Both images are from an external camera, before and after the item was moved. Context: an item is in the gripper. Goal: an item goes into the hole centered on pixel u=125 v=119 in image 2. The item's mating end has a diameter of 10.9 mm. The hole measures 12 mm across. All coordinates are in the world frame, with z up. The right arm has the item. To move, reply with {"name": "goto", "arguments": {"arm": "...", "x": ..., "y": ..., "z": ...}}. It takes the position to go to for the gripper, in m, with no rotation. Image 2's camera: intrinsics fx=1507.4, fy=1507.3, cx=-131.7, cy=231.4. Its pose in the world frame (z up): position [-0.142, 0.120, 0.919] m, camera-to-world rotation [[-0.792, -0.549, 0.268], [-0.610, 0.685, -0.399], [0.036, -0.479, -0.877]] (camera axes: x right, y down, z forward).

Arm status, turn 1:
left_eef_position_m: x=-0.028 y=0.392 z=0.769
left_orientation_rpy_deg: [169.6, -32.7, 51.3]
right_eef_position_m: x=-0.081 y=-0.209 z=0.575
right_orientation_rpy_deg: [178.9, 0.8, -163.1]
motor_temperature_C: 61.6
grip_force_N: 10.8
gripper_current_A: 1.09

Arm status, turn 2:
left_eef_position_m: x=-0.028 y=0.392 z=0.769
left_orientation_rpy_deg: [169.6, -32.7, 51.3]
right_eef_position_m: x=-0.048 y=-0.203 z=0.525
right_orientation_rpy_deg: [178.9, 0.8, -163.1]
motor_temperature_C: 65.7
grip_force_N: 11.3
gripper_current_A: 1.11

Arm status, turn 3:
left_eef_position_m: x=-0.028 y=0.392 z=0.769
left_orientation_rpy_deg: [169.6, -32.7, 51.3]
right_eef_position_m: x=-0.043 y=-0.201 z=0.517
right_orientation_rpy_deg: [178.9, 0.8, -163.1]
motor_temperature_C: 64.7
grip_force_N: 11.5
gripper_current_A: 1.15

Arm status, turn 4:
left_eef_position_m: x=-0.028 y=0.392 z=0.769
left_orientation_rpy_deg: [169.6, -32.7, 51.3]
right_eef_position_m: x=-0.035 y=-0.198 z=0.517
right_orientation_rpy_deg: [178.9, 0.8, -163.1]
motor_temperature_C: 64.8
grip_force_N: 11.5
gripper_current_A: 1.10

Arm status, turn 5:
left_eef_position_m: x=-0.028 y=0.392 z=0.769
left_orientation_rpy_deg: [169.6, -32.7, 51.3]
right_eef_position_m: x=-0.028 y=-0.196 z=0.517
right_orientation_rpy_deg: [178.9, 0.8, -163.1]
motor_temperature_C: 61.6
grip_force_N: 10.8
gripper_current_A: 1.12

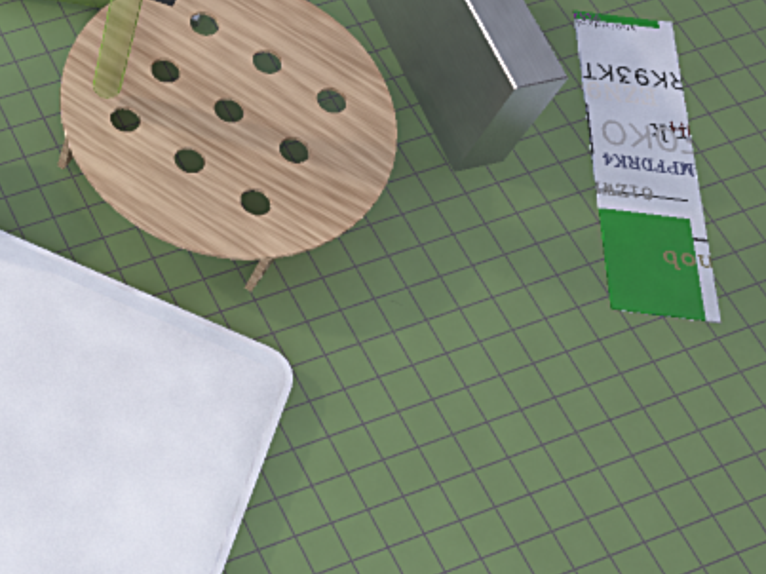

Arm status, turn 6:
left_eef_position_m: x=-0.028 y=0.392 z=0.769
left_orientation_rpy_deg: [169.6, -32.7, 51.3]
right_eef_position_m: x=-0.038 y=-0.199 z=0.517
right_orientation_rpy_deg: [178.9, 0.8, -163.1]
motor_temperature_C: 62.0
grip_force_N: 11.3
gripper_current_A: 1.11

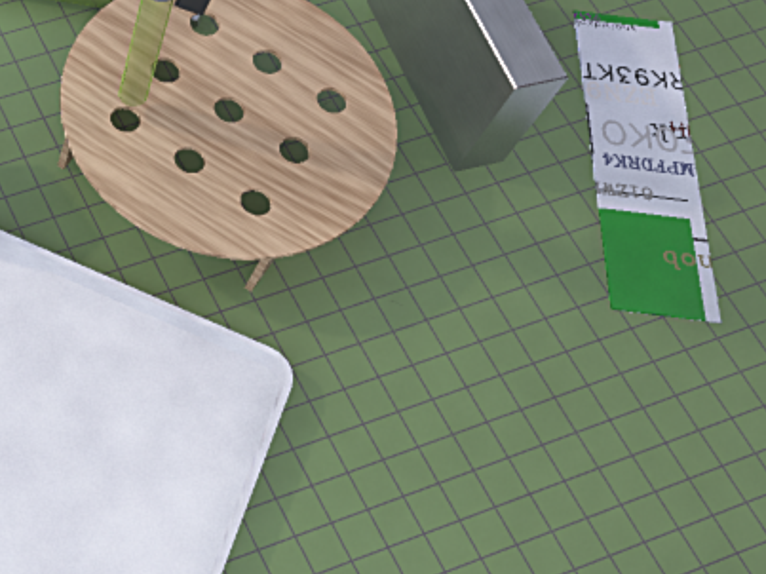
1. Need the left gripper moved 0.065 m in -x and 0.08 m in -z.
{"name": "goto", "arguments": {"arm": "left", "x": -0.093, "y": 0.392, "z": 0.689}}

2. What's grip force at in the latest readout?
11.3 N

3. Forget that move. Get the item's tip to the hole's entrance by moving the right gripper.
{"name": "goto", "arguments": {"arm": "right", "x": -0.040, "y": -0.194, "z": 0.508}}
